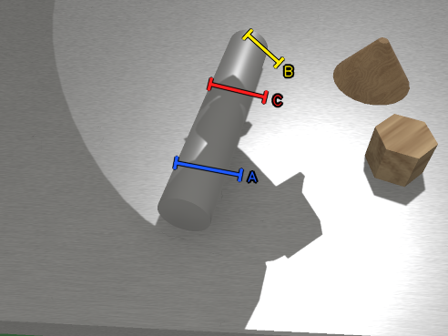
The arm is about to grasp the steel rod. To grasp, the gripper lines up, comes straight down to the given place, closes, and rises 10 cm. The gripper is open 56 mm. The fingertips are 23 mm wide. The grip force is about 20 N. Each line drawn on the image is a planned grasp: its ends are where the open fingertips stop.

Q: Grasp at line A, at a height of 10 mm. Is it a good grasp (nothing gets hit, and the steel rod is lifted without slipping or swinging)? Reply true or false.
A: false
